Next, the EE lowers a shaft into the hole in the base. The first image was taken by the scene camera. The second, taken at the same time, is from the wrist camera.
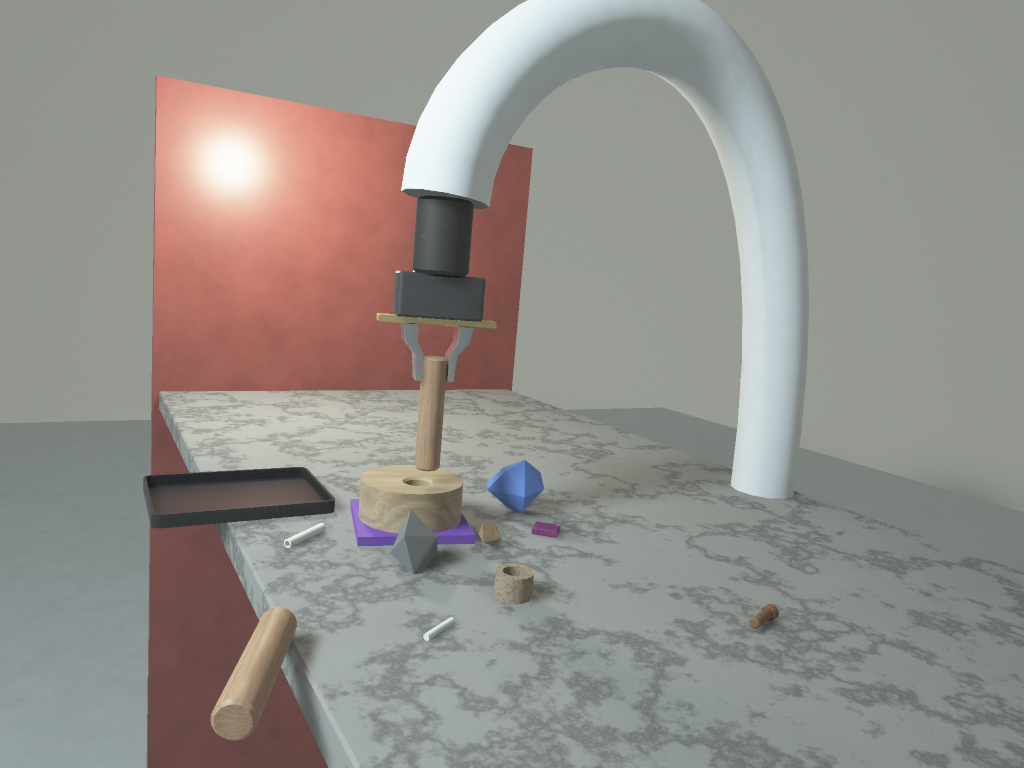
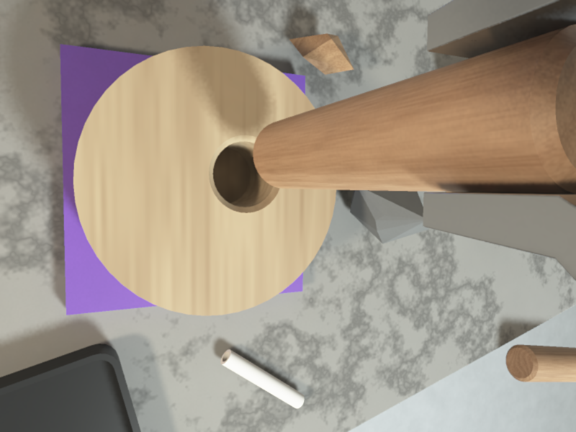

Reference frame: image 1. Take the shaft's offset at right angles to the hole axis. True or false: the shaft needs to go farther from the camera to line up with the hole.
True
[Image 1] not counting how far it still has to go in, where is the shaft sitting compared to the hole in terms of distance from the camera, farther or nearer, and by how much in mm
nearer, 6.3 mm
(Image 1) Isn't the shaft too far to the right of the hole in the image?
Yes
